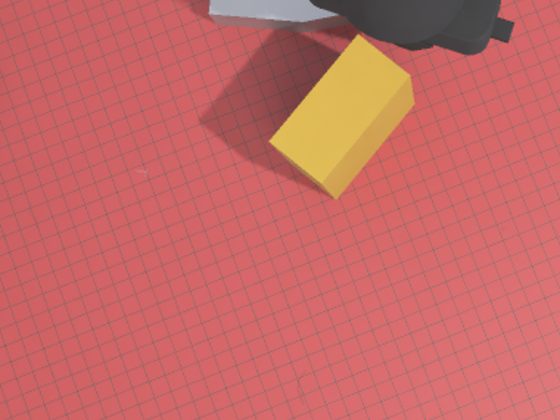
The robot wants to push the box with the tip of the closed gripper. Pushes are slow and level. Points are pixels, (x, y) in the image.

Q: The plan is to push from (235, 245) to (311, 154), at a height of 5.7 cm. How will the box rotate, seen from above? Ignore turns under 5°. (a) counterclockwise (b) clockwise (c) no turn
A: c
